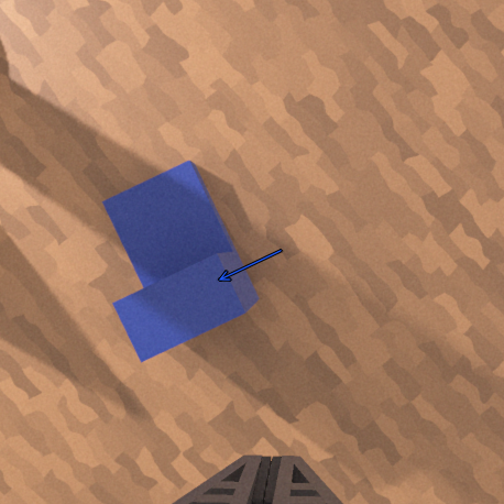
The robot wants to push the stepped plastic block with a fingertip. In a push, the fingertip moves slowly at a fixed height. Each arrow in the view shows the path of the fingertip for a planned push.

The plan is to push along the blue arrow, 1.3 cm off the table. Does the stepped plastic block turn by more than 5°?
Yes
